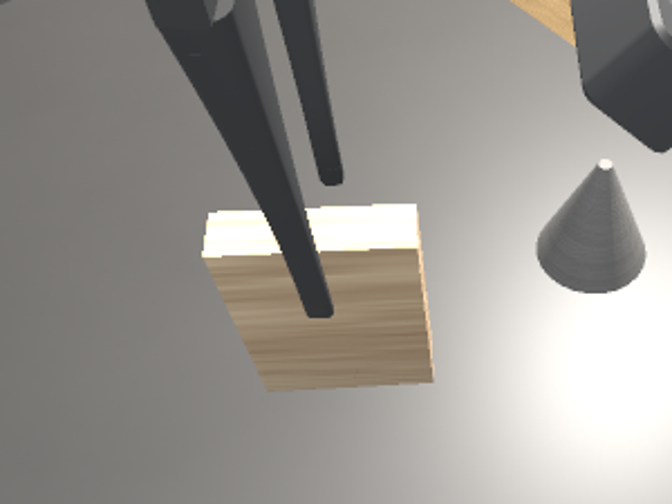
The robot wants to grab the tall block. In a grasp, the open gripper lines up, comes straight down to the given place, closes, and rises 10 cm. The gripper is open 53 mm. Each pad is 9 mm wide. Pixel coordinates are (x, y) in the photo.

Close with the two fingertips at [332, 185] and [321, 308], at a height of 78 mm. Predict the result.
It's held firmly, and lifts cleanly.
